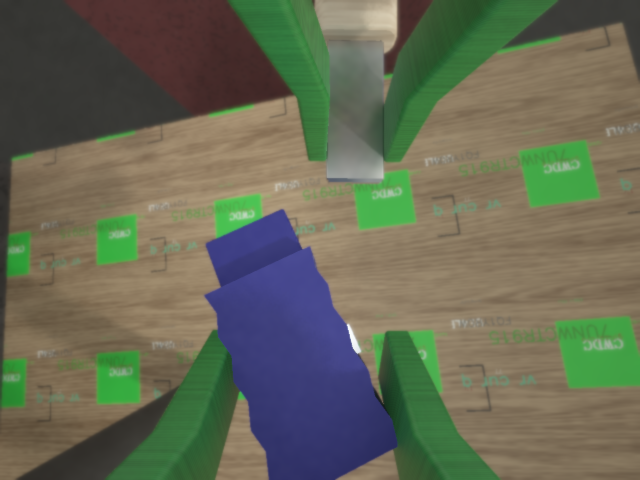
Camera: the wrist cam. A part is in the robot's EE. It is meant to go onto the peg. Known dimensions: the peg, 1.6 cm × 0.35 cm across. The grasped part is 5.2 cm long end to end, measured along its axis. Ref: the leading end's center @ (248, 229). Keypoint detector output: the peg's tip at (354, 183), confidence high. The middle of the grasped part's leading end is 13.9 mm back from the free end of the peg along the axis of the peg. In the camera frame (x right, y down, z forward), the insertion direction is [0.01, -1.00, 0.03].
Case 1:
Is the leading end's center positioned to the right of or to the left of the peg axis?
left
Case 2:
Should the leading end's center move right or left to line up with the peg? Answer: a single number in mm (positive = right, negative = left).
28
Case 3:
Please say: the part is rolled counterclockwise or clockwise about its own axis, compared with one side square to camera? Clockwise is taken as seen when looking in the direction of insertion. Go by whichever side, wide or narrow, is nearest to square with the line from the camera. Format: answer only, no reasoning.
counterclockwise
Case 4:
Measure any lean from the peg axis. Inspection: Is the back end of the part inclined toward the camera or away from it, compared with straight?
The back end is inclined 15° toward the camera.
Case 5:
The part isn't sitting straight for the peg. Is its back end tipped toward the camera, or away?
Toward
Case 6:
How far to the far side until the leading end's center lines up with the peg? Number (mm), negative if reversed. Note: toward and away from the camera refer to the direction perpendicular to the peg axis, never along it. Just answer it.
6
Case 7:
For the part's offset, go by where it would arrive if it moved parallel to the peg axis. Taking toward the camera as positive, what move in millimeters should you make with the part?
-6 mm
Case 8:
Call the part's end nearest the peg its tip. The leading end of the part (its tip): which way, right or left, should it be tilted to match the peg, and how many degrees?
Right, 25°
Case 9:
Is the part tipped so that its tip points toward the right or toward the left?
Its tip points toward the left.
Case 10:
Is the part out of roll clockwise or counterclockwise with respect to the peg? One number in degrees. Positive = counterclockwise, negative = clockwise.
1
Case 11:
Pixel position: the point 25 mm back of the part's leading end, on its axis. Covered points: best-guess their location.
(288, 324)
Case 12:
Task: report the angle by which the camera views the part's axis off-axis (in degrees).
68
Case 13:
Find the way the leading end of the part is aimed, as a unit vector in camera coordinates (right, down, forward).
[-0.42, -0.87, 0.24]
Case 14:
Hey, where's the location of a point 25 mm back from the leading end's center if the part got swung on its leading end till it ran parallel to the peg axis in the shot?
(247, 330)
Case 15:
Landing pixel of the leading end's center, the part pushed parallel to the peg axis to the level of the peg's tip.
(249, 174)
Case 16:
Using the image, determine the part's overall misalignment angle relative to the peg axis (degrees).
29
